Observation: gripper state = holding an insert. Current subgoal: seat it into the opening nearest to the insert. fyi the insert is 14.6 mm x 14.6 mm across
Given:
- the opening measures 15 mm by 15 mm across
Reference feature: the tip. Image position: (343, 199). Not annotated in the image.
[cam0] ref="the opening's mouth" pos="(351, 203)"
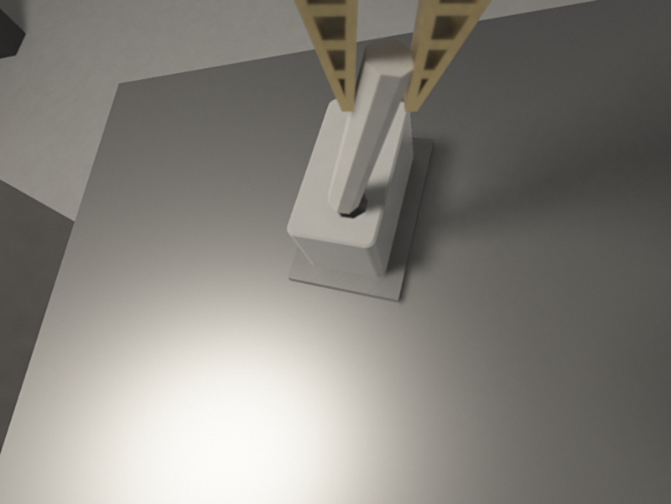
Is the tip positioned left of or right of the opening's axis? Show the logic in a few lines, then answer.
Tip at (343, 199), opening at (351, 203)
Gap along the axis ≈ 4.5 mm
Pushed straight in, it lands at (344, 204)
Its miss has a component of 6.4 px left
Scale that way ≈ 2.04 px/mm
Offset = 6.4 / 2.04 = 3.1 mm
Final answer: left
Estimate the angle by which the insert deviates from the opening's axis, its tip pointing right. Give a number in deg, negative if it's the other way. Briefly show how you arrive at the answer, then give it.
Tip at (343, 199)
50 mm back along its center line: (365, 131)
If it were straight, that would be at (315, 132)
The difference has a component of 46.5 px right
At about 2.72 px/mm, that's 46.5 / 2.72 = 17.1 mm
Its top leans asin(17.1 / 50) = 20° that way, so its tip points left
Final answer: -20
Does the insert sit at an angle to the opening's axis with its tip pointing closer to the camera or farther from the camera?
farther
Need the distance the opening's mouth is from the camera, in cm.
19.8 cm
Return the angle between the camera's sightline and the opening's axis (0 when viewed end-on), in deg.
32 degrees
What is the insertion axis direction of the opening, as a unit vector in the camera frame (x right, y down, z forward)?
[0.22, 0.39, 0.90]
